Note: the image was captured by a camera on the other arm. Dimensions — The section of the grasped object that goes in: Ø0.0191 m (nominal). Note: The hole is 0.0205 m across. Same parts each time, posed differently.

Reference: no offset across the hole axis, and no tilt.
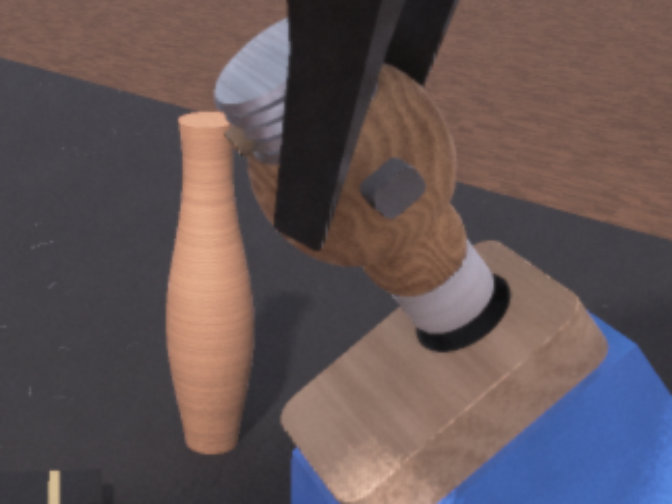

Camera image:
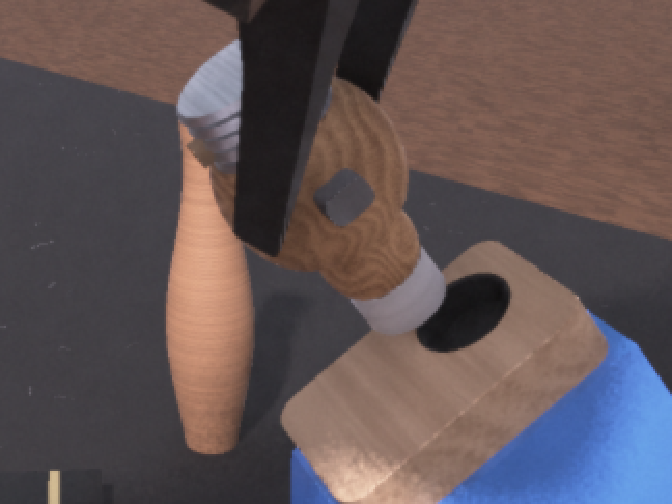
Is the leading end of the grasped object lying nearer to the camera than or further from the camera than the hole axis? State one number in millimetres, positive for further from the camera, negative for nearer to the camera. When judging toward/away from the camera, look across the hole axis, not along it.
12.1

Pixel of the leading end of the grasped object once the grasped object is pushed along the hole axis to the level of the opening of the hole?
x=411, y=306

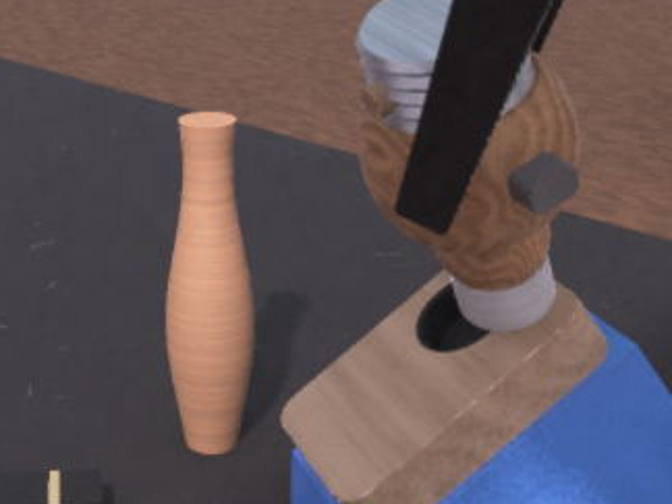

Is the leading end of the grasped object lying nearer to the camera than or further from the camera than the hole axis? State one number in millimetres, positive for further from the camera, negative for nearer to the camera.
-9.2

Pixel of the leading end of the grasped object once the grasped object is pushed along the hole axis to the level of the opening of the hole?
x=515, y=309
